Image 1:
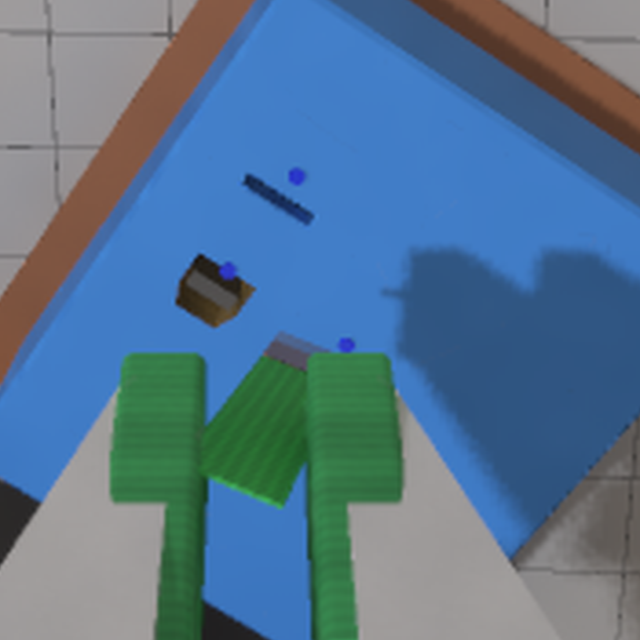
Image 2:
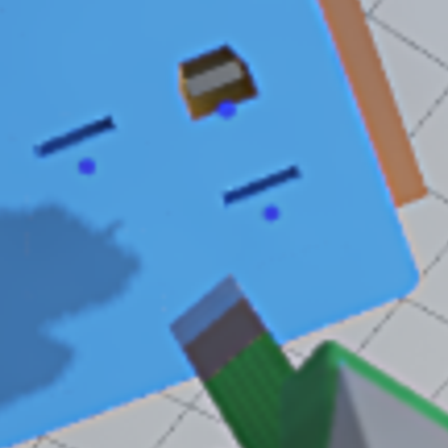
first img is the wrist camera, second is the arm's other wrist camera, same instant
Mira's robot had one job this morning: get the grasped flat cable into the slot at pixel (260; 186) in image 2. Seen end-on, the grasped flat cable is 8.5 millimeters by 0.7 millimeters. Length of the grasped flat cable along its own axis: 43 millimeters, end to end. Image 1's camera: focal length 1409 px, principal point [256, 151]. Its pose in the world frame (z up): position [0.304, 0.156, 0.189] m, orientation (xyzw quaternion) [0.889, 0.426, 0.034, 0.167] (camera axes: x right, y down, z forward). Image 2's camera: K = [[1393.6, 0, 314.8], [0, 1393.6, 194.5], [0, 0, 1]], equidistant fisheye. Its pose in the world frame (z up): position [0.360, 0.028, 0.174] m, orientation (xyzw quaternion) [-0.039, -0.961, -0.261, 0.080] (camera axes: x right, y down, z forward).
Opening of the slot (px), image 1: [278, 201]
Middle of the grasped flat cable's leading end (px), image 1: [316, 348]
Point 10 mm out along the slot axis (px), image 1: [272, 232]
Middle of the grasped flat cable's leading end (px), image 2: [200, 301]
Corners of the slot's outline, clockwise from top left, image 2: [220, 196], [295, 166], [299, 177], [225, 206]
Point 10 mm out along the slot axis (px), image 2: [272, 230]
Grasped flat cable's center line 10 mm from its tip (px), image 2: [236, 358]
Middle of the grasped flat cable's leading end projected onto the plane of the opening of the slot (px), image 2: [179, 191]
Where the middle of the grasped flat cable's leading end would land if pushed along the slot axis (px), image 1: [324, 261]

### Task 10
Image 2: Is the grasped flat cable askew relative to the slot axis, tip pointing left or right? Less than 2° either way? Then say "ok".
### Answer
Left

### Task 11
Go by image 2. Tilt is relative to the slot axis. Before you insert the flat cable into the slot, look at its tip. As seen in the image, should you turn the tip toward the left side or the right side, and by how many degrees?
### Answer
The right side, 14 degrees

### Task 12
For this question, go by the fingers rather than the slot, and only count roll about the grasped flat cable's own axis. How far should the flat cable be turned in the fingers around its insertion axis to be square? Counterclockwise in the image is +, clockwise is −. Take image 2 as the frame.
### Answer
20°

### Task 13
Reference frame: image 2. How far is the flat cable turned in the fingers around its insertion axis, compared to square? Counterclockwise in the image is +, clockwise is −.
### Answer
-20°

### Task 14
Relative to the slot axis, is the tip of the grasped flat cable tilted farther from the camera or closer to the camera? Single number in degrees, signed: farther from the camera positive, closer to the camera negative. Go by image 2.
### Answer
-5

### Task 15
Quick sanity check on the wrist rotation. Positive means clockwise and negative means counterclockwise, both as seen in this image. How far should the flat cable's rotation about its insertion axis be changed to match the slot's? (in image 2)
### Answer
15°

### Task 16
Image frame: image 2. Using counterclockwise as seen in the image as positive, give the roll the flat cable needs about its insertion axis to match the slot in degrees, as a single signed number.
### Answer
-15

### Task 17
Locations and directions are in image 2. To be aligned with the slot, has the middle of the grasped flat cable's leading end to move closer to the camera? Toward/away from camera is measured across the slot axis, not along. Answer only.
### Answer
No

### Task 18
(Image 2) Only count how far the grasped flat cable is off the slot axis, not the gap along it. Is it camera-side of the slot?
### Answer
Yes.
